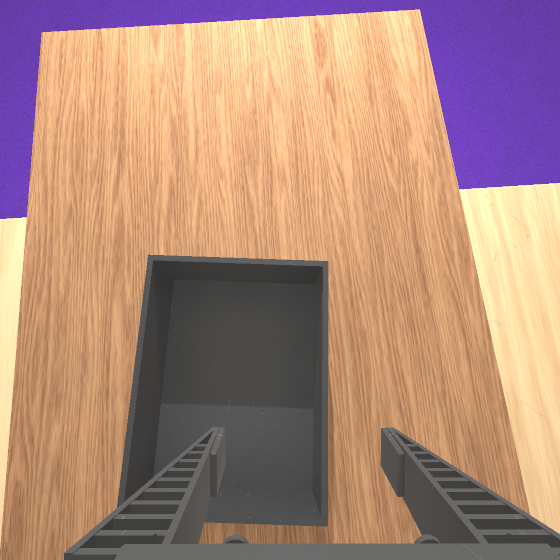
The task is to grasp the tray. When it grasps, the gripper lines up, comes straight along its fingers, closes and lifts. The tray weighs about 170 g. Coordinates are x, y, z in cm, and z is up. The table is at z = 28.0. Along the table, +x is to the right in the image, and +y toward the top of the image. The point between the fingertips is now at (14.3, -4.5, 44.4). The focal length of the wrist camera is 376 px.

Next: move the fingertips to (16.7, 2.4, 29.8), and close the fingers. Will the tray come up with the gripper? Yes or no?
Yes

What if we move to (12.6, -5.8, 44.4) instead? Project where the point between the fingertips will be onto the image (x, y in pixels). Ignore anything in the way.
(257, 485)

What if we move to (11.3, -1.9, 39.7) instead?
(237, 373)

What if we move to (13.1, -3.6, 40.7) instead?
(271, 411)

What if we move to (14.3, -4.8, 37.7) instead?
(294, 429)
